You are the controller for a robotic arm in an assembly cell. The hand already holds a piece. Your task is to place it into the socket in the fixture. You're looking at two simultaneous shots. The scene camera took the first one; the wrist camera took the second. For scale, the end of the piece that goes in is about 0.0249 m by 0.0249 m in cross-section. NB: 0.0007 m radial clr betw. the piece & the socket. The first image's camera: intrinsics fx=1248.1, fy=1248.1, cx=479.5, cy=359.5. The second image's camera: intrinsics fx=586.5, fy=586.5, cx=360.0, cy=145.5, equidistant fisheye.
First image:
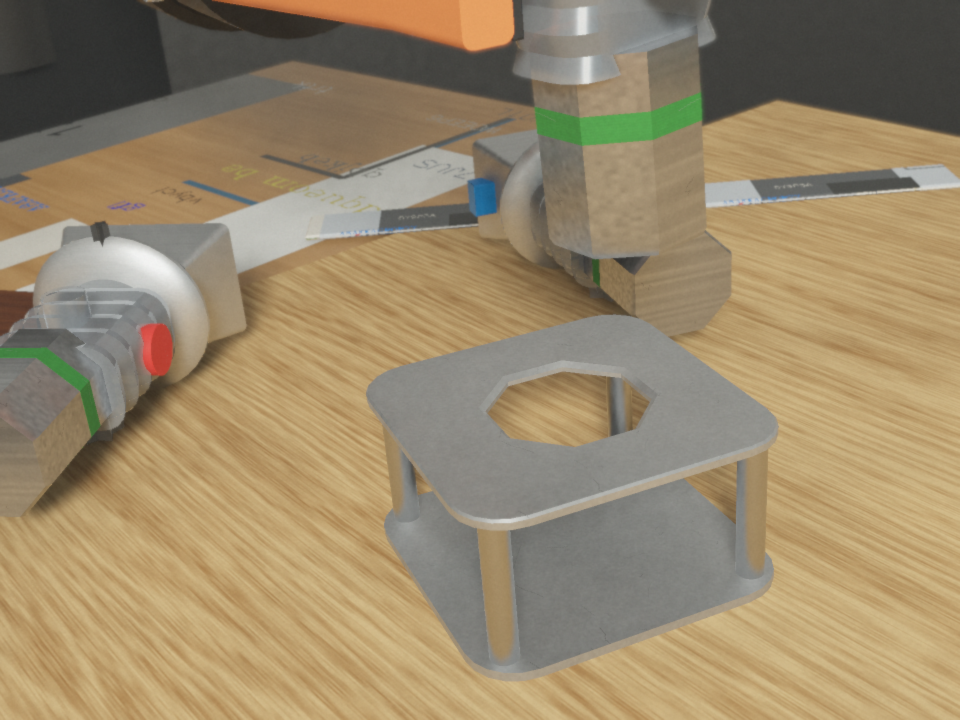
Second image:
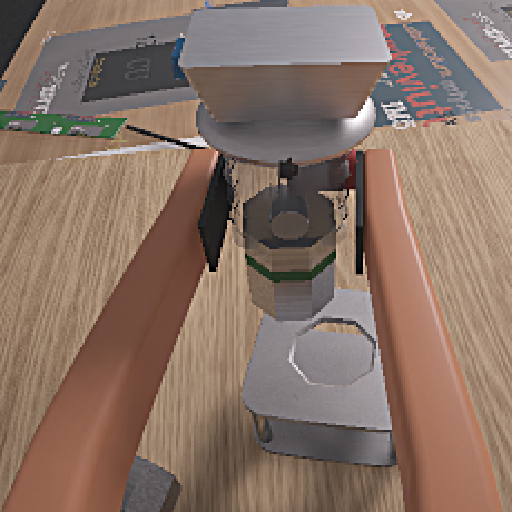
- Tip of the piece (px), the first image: (628, 227)
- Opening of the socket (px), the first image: (568, 400)
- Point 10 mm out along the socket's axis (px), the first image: (565, 348)
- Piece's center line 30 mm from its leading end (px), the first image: (614, 44)
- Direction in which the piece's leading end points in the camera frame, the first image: [0.13, 0.88, 0.47]
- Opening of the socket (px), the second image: (333, 351)
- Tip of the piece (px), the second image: (291, 289)
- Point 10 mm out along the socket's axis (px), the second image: (332, 334)
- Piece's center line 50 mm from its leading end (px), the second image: (286, 161)
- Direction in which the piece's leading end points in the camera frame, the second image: [-0.05, 0.80, 0.59]
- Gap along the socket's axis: 29.4 mm
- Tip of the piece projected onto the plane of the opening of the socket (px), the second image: (299, 344)
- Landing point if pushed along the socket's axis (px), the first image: (632, 386)

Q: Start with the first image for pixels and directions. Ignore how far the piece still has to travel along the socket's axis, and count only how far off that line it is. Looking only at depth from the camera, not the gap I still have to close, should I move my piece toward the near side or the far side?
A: Toward the near side.

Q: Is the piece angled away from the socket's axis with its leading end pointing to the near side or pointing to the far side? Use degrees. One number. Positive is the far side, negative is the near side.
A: 1

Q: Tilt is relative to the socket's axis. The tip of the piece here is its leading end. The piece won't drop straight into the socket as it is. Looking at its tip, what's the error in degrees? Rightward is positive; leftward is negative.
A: +3°

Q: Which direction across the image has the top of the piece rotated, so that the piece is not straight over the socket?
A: Left

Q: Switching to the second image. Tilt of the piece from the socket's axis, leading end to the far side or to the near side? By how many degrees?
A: Far side, 1 degree

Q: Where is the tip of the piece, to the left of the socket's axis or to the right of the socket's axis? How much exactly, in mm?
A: Left, 11.3 mm

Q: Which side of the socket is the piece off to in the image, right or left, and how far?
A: Left, 11.3 mm
